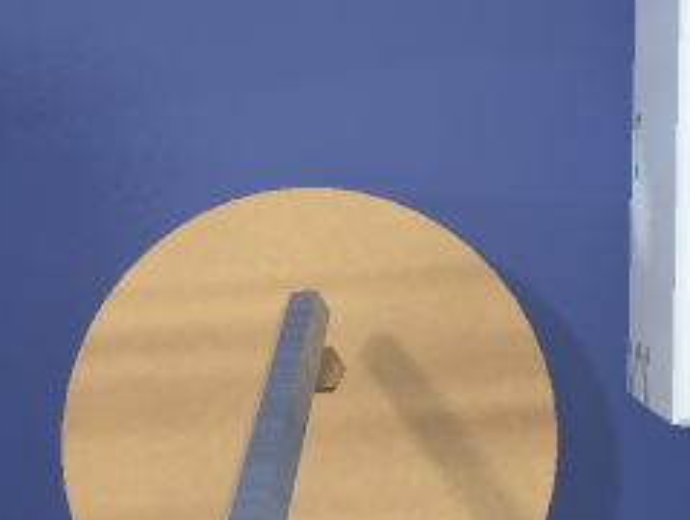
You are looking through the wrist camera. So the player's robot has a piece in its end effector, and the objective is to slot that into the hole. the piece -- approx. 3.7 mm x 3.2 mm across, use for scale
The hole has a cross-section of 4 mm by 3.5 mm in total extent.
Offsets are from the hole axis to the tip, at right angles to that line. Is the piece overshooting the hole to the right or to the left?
left

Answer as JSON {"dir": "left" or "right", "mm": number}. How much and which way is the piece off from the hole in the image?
{"dir": "left", "mm": 0.9}

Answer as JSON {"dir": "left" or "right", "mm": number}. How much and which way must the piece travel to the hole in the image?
{"dir": "right", "mm": 0.9}

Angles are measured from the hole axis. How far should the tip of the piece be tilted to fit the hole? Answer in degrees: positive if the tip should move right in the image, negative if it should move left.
-3°

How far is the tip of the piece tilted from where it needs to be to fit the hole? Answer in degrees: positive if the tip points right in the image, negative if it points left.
+3°

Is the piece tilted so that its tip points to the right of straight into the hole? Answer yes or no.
yes

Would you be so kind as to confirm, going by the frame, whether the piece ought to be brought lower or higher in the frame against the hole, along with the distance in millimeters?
Lower, 5.1 mm

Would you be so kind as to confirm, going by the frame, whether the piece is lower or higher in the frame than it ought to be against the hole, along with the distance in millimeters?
Higher, 5.1 mm

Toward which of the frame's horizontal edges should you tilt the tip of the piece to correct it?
Toward the bottom edge
